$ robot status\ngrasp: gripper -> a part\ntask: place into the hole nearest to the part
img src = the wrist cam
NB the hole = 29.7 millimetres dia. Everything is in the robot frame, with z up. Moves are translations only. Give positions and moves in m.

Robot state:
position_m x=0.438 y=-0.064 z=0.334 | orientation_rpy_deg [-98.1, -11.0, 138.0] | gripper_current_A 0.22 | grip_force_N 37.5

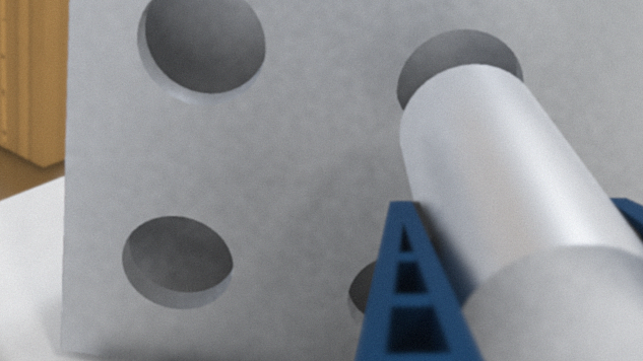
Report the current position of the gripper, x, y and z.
x=0.438 y=-0.064 z=0.334
